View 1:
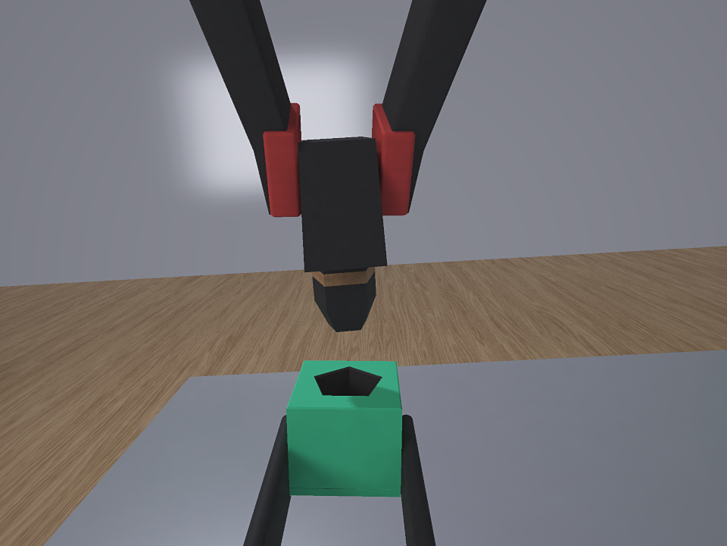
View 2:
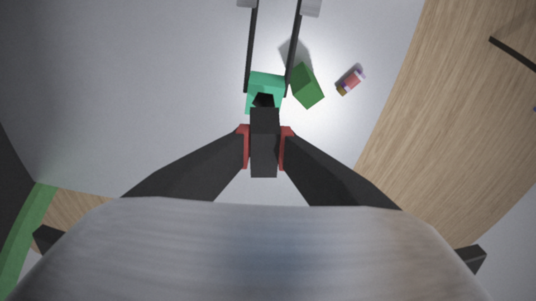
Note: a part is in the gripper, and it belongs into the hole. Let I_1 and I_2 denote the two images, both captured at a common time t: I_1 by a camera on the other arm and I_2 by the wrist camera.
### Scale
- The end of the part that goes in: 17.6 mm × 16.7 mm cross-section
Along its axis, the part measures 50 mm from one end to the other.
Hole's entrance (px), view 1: (347, 381)
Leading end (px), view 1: (347, 324)
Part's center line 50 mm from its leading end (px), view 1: (334, 140)
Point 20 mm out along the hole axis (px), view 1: (346, 313)
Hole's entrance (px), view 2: (264, 101)
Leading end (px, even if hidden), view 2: (262, 116)
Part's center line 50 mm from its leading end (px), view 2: (264, 157)
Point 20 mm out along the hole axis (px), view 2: (263, 115)
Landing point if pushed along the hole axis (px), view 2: (263, 105)
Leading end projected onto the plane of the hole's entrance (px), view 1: (348, 376)
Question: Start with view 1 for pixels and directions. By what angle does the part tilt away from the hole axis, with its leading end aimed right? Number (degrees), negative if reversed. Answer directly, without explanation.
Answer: 3
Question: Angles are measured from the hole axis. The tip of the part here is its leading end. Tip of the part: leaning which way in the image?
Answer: Right
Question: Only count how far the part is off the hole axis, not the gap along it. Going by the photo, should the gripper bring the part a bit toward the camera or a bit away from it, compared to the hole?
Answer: A bit toward the camera, 3.6 mm.
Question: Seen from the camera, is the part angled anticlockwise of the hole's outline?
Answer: Yes
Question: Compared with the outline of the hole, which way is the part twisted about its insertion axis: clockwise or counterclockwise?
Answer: It's twisted counterclockwise.
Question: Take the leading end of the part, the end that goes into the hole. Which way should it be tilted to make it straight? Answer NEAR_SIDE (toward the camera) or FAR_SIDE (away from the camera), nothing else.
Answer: NEAR_SIDE
